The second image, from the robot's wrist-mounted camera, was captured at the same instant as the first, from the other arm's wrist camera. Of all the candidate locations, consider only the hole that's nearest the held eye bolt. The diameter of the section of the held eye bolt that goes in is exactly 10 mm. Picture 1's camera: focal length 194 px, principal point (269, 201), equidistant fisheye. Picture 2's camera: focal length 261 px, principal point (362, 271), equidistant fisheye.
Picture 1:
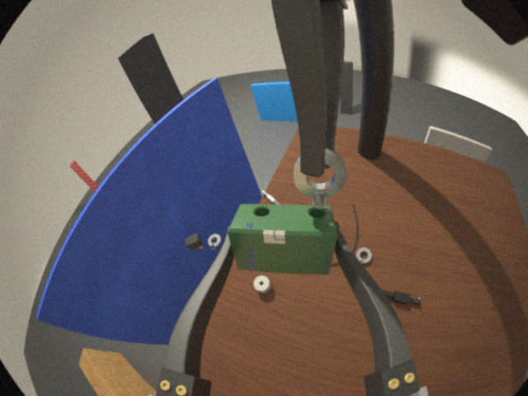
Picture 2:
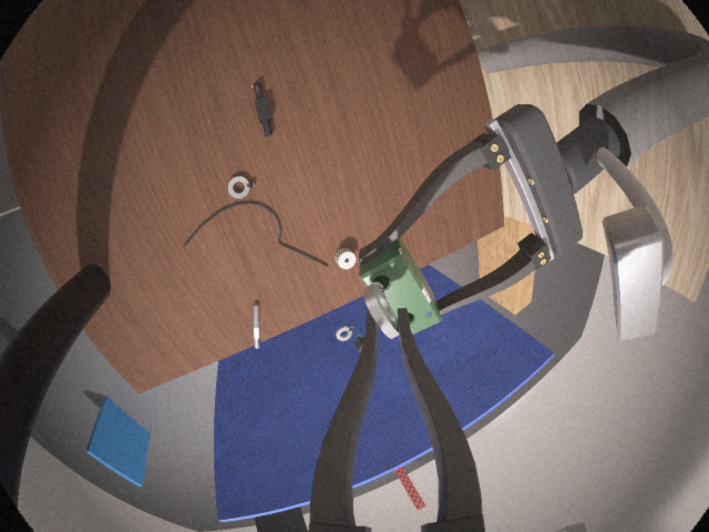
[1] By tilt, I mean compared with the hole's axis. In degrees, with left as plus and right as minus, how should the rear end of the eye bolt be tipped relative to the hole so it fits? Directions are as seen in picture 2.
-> +7.9°

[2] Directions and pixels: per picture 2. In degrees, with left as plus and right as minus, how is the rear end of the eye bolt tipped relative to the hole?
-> -7.9°

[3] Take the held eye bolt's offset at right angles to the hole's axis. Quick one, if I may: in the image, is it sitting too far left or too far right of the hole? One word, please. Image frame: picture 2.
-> left

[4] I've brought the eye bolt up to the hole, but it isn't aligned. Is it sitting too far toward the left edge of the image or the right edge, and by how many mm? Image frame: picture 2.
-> The left edge, 4 mm

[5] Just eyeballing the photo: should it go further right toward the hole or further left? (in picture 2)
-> It should go further right.
